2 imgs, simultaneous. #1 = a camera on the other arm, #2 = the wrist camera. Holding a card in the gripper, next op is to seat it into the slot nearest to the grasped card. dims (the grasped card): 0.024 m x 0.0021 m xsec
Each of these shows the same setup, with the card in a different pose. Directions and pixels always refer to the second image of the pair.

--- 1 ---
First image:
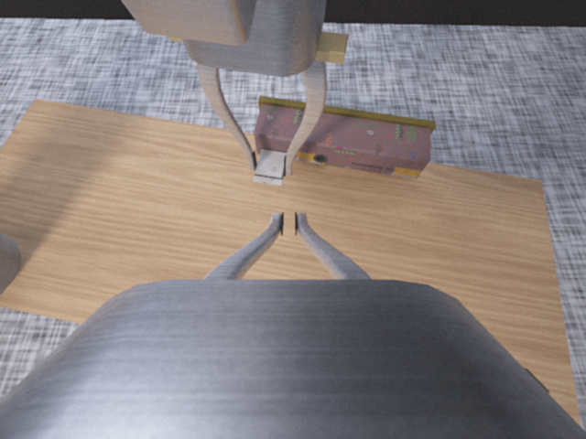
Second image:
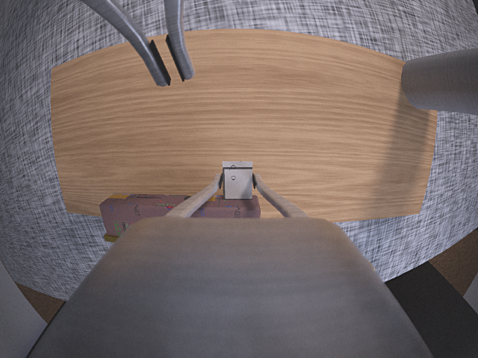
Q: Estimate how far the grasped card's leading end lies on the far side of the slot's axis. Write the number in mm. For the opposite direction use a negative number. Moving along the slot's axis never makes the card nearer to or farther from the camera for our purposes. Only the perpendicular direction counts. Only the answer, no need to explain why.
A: 0
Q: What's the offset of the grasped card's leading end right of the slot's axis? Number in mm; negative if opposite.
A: 0
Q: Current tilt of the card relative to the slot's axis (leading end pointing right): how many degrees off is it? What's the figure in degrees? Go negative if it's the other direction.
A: 0.0
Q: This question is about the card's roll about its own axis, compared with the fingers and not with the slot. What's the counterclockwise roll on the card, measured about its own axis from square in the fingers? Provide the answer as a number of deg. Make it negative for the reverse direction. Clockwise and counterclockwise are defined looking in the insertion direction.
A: 0.0
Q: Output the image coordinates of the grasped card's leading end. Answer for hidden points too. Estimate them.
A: x=237, y=198

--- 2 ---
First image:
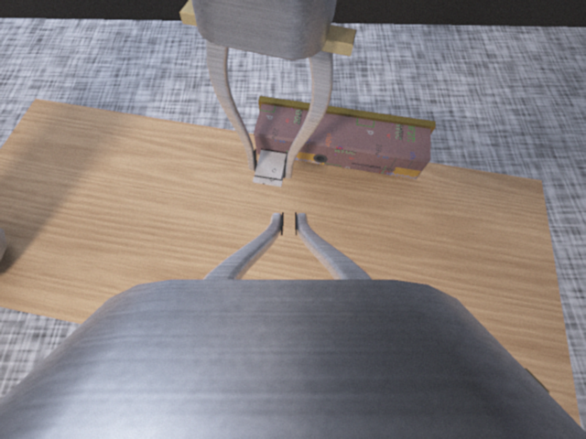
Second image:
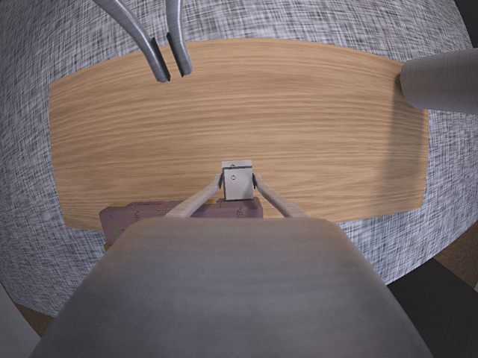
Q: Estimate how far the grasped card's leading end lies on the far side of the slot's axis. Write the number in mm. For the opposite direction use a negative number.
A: 0
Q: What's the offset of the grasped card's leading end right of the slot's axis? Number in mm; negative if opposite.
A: 0
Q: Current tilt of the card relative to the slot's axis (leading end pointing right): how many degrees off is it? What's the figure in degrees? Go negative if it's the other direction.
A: 0.0
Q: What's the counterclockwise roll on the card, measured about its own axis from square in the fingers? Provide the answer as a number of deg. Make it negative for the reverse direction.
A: 1.4
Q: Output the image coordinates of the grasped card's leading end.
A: x=238, y=198

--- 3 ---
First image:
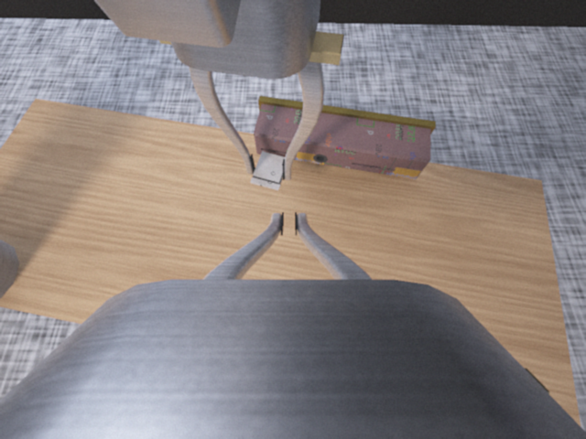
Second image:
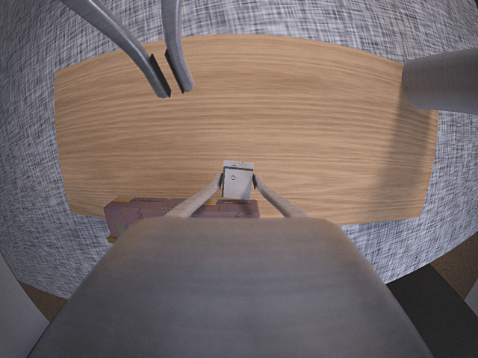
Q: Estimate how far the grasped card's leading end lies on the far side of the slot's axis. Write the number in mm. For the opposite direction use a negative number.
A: -2
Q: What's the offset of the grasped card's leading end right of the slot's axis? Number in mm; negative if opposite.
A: -2
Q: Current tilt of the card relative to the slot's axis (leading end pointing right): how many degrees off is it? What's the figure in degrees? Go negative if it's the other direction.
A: -4.8
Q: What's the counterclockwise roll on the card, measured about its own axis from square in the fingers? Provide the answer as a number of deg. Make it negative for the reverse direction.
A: -4.1
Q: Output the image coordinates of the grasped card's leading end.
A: x=235, y=198

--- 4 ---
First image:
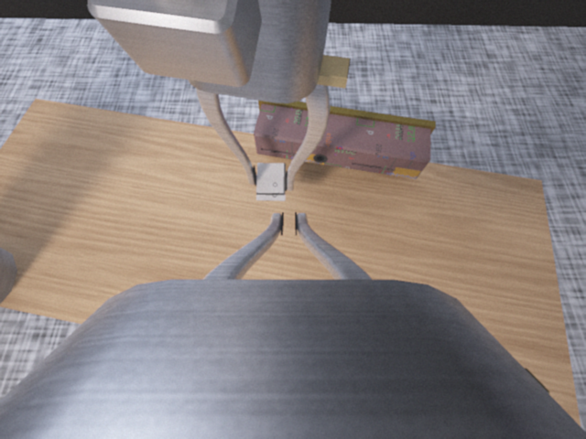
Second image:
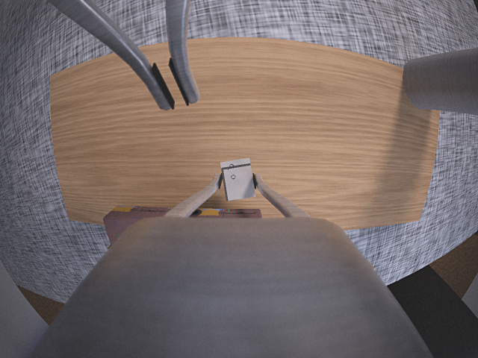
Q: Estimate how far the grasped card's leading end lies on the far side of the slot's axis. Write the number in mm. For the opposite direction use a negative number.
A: -2
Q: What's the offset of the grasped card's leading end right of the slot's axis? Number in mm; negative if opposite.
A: 0
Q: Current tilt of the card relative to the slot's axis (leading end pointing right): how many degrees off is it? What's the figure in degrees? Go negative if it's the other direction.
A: 9.1
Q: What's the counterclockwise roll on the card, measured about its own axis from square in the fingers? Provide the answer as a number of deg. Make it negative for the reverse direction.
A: -1.3
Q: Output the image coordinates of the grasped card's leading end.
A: x=240, y=198

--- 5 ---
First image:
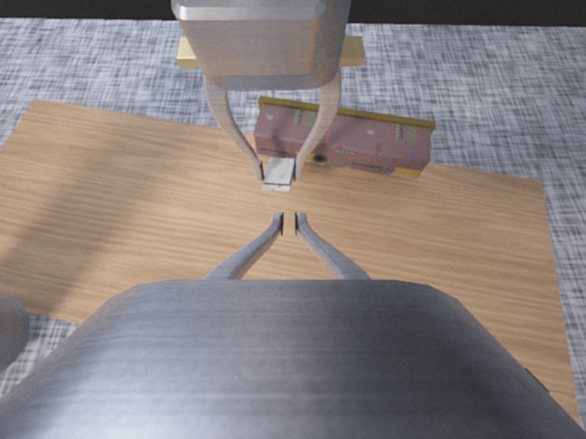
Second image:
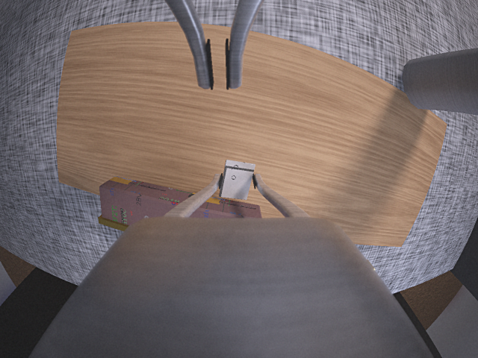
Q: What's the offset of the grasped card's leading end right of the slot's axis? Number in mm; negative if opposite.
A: -9
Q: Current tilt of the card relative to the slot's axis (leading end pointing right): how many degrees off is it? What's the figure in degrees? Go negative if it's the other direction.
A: -0.7
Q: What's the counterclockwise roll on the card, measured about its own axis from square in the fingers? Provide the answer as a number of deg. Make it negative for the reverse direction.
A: 11.4
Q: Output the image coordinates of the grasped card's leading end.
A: x=232, y=197

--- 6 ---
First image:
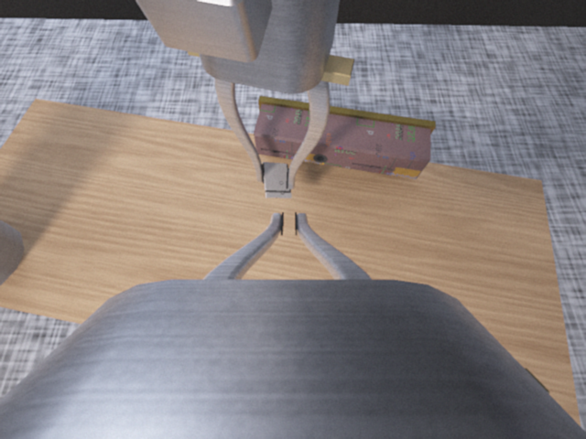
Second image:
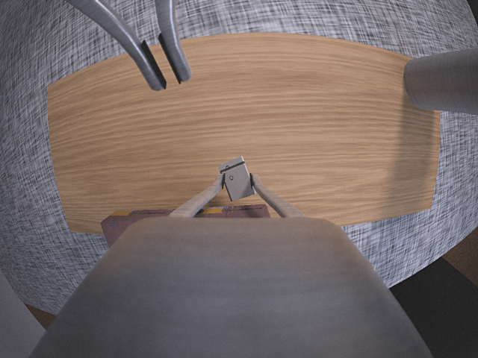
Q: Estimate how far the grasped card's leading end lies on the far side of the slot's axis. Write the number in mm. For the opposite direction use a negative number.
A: 7
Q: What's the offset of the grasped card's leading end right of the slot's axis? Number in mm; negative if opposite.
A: -1
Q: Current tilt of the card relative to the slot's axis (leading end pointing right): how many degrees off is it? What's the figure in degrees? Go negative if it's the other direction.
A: 16.5
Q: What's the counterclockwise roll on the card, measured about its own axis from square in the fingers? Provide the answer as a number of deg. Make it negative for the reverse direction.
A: -30.0
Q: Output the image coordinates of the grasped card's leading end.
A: x=243, y=197
